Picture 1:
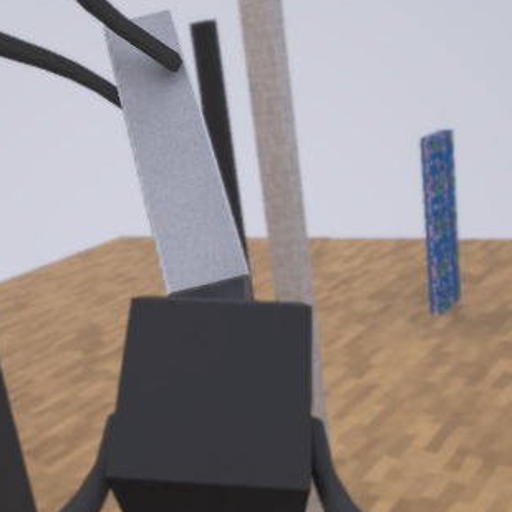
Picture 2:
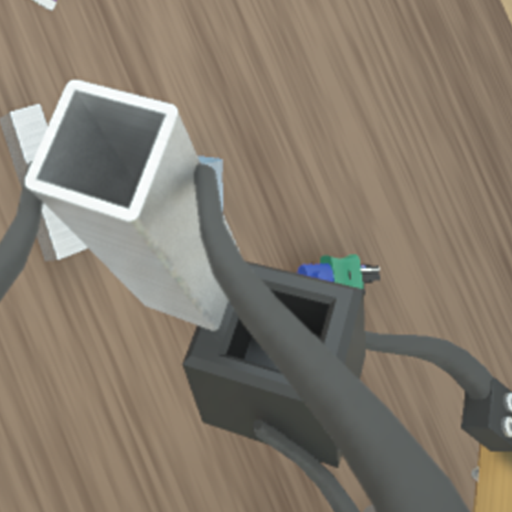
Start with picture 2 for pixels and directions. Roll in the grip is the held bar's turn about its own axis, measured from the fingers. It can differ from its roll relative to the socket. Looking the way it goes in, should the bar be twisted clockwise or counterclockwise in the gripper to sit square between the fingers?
It should be twisted counterclockwise in the gripper.

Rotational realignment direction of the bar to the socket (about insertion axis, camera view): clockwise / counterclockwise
counterclockwise

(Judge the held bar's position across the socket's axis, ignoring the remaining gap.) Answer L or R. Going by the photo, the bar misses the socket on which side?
L

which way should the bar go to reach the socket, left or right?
right

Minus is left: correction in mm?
18.1 mm

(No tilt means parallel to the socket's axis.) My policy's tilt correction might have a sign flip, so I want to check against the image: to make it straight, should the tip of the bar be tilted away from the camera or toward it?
The tip should be tilted toward the camera.

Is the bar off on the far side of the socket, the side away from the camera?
Yes
